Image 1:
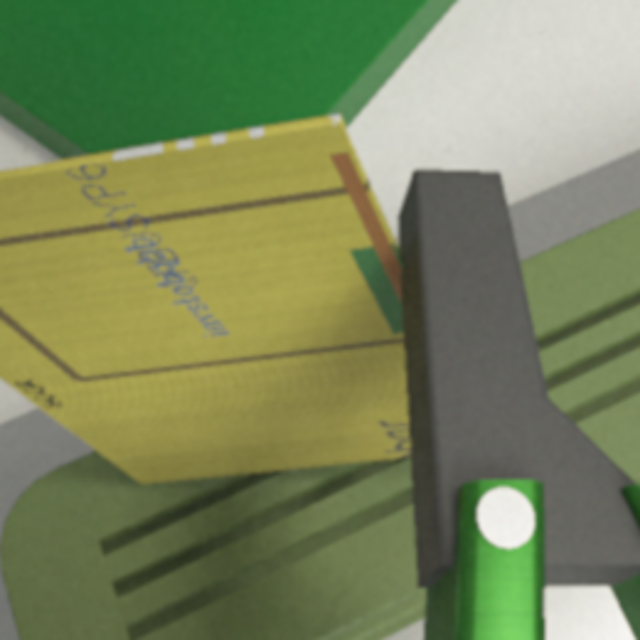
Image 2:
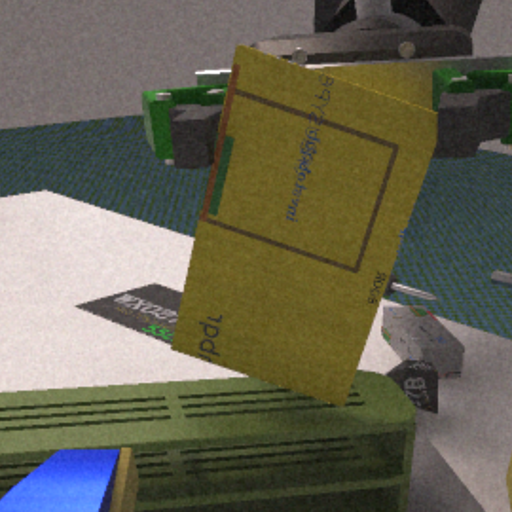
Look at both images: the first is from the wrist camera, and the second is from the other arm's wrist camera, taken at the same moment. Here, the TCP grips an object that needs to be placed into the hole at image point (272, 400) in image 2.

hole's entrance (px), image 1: (285, 508)
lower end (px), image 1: (309, 464)
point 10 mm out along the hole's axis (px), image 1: (282, 491)
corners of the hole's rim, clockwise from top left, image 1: (111, 581), (440, 425), (448, 439), (116, 598)
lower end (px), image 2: (257, 378)
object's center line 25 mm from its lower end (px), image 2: (278, 302)
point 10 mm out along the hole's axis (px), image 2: (273, 370)
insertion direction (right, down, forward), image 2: [-0.05, 0.86, 0.51]
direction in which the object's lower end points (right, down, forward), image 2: [-0.28, 0.78, 0.56]
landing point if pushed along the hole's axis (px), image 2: (257, 404)
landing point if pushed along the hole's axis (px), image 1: (311, 479)

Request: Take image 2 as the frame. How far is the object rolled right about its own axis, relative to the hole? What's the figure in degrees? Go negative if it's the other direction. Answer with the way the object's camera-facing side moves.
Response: -23

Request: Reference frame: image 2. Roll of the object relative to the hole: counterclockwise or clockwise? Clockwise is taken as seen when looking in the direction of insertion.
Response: clockwise

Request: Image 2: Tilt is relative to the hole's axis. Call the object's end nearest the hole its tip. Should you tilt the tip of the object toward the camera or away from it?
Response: toward

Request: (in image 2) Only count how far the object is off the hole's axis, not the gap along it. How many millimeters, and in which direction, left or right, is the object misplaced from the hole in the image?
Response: 4.7 mm, left

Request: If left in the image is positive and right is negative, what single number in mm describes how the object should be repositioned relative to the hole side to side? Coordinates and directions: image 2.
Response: -4.7 mm

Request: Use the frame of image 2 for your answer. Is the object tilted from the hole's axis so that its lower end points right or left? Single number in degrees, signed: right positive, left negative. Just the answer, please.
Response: -13

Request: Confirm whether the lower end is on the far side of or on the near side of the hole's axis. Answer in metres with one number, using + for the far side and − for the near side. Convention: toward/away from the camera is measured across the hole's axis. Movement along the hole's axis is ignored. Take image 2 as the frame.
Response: -0.0034

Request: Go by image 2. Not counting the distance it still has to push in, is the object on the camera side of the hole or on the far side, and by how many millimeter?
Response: On the camera side, 3.4 mm.

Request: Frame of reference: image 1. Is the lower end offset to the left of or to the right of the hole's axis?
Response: right
